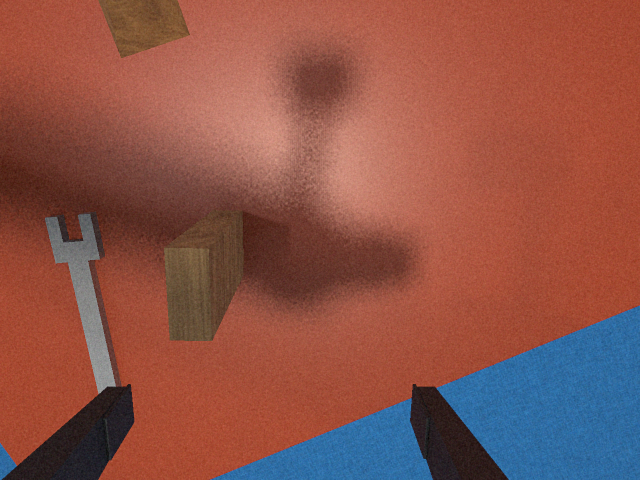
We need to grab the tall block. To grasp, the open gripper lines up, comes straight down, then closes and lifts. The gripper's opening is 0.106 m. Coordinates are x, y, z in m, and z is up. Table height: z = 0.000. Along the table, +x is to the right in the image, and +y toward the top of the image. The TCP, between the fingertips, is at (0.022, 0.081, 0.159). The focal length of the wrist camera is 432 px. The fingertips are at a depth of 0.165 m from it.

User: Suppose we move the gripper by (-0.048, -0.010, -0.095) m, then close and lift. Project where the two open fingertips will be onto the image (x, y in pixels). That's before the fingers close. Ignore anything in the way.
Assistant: (115, 323) and (294, 323)

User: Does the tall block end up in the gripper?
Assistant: No.
